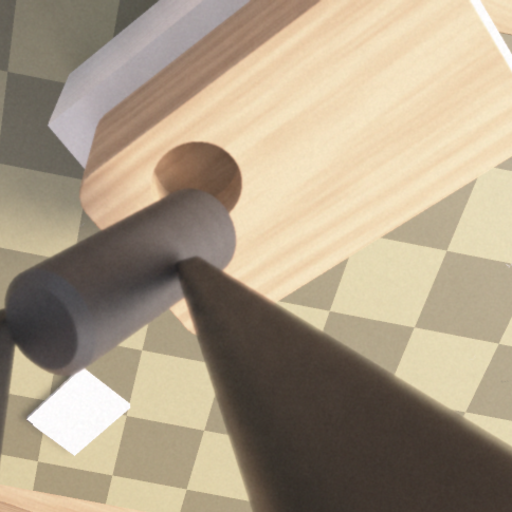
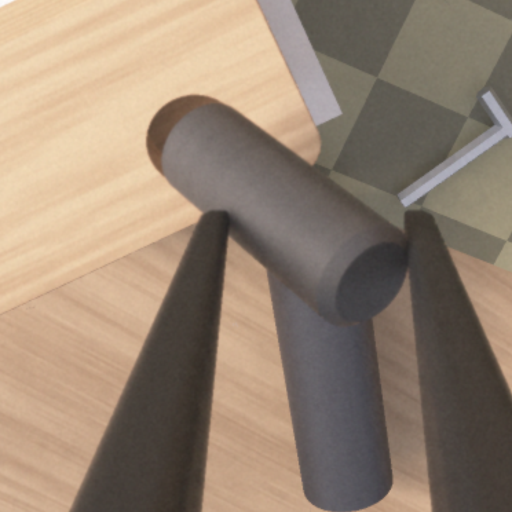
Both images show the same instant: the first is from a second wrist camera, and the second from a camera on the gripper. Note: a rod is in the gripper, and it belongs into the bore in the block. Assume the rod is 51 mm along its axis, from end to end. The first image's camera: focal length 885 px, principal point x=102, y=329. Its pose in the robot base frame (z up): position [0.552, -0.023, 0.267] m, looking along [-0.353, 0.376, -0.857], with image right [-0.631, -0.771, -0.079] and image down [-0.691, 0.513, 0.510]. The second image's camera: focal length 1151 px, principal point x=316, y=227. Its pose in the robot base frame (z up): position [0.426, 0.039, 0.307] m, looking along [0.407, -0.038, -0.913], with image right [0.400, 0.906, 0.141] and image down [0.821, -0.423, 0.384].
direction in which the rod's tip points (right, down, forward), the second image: [-0.59, -0.47, 0.66]
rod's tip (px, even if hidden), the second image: x=200, y=144
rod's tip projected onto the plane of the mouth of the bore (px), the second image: x=196, y=121
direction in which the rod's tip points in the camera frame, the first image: [0.57, -0.38, 0.73]
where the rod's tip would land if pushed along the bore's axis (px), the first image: x=198, y=203
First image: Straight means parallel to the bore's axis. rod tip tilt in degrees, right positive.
30
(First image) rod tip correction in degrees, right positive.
-30
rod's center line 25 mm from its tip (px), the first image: x=130, y=273
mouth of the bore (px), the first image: x=196, y=185
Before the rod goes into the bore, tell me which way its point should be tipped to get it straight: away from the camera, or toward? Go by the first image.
Toward
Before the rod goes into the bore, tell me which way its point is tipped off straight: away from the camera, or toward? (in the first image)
Away
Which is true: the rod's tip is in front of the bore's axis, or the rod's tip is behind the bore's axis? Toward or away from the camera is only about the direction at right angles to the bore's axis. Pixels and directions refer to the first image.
behind
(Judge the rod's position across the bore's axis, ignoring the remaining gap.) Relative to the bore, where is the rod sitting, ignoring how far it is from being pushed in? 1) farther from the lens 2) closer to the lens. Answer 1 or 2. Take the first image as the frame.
1
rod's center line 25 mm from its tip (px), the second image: x=277, y=206
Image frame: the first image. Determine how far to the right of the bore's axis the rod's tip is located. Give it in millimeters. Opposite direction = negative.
0.3
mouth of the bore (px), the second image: x=195, y=141
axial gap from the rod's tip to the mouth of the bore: 14.1 mm
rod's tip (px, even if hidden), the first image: x=199, y=230
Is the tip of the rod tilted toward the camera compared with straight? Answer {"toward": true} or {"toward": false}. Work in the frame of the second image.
{"toward": true}
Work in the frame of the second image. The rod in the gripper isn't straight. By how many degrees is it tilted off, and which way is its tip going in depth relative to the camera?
14°, tip toward the camera
